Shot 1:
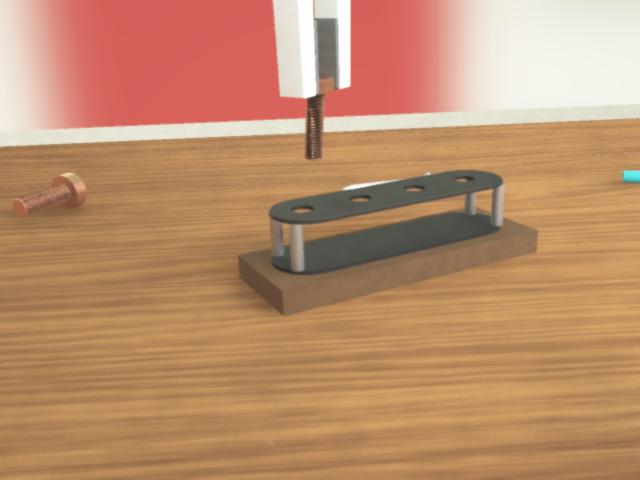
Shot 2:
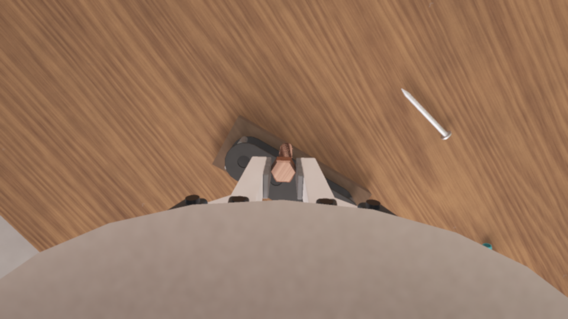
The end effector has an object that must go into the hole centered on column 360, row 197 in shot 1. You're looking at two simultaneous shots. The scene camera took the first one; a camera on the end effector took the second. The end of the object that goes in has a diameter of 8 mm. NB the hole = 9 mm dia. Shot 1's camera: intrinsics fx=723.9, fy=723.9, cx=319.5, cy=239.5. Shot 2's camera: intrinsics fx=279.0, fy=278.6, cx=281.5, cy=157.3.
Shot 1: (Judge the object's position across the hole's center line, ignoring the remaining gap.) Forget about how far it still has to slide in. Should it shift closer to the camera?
Yes
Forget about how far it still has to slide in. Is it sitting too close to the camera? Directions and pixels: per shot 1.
No
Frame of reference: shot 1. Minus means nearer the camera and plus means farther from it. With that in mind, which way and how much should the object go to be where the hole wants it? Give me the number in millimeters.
-19.5 mm
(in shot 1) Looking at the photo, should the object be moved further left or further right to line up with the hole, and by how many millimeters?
Further right, 18.9 mm
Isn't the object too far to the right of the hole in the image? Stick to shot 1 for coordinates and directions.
No
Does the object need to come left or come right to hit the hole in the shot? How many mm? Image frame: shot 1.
Right, 18.9 mm
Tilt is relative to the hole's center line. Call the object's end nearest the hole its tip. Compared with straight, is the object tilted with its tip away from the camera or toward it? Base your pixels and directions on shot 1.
It's tilted with its tip away from the camera.
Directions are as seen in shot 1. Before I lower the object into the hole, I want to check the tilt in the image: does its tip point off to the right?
No
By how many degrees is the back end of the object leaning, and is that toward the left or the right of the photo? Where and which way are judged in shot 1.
4°, toward the right.
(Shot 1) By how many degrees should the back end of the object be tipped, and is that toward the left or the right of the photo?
4°, toward the left.
